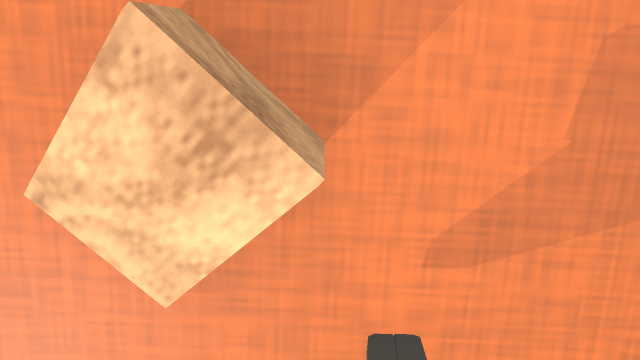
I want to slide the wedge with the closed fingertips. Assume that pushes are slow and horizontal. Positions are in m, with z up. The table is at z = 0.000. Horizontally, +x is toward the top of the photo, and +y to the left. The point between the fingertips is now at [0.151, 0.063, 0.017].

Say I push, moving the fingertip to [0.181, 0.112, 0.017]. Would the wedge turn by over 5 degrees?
Yes.

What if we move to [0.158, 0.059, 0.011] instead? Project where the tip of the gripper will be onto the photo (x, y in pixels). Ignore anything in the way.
[405, 301]

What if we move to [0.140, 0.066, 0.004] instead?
[374, 349]
